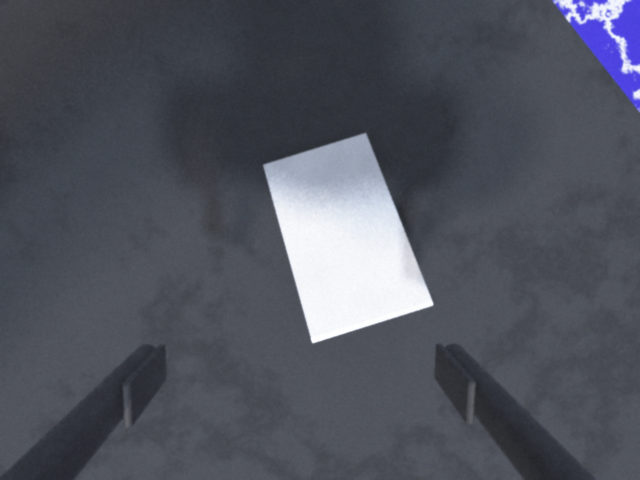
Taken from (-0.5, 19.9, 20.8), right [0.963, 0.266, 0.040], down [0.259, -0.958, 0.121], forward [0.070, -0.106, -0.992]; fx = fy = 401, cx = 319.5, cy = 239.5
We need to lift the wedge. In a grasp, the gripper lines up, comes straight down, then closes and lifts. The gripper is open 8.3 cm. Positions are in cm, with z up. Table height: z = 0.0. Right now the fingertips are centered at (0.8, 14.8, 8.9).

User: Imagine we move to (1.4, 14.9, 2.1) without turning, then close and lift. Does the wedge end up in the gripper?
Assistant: No
